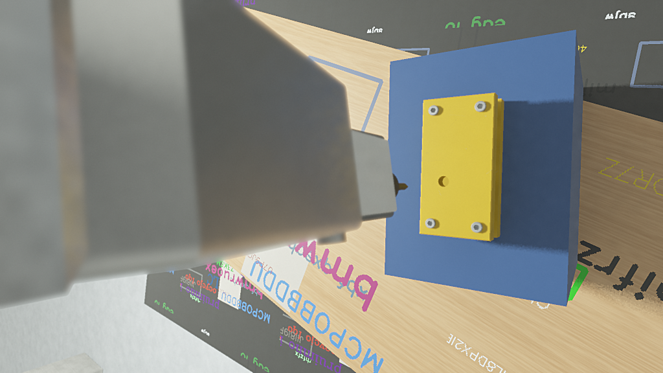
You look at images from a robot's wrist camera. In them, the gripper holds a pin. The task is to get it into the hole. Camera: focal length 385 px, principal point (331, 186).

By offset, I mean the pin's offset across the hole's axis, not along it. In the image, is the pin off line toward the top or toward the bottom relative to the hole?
Toward the bottom
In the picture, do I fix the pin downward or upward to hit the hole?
Fix it upward in the picture.
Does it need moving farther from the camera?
No.
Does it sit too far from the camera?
Yes.
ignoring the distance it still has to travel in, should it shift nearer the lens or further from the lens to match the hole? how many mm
nearer the lens, 5 mm
